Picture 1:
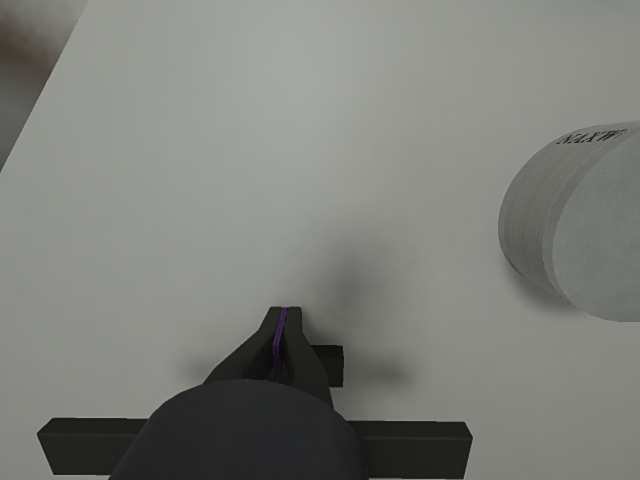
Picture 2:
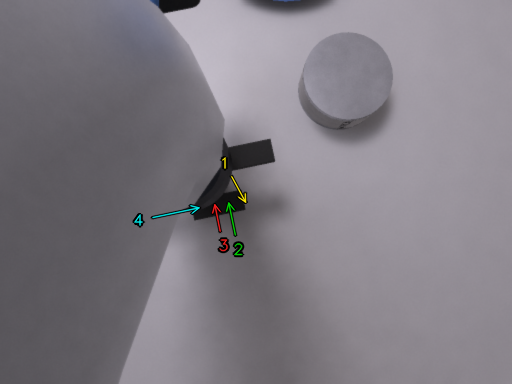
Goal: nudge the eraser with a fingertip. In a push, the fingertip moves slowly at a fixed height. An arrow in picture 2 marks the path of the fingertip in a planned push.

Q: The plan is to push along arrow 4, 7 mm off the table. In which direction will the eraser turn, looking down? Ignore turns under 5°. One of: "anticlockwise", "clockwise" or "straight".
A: straight
